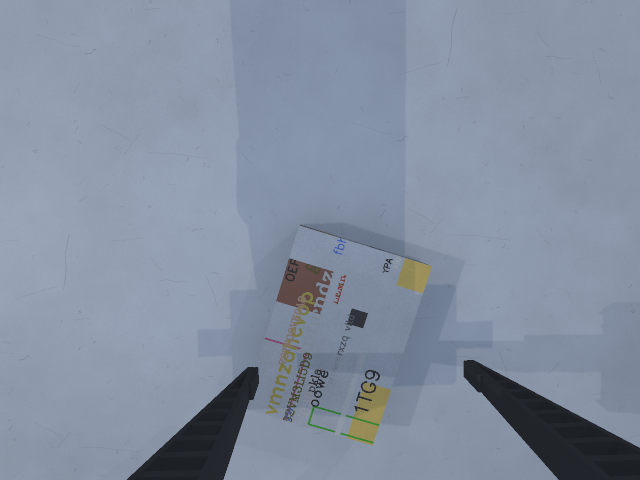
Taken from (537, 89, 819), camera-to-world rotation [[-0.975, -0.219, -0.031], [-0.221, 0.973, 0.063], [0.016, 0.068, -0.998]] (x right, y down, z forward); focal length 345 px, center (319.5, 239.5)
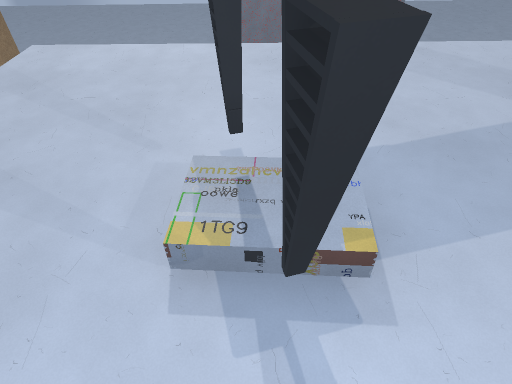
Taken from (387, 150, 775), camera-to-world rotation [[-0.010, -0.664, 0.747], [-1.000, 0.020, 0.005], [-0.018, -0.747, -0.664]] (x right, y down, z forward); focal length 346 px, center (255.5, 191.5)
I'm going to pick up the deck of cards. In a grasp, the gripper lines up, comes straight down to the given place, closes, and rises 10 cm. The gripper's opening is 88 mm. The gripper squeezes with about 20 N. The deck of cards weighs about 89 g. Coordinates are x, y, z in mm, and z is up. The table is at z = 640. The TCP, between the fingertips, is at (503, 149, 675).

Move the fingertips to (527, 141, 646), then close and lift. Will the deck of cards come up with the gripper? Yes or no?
No

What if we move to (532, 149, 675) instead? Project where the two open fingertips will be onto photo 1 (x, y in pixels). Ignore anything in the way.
(190, 360) and (396, 354)

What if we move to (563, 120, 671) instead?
(137, 277) and (342, 271)

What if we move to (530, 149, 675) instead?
(195, 361) and (401, 355)

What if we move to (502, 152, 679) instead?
(259, 384) and (468, 378)
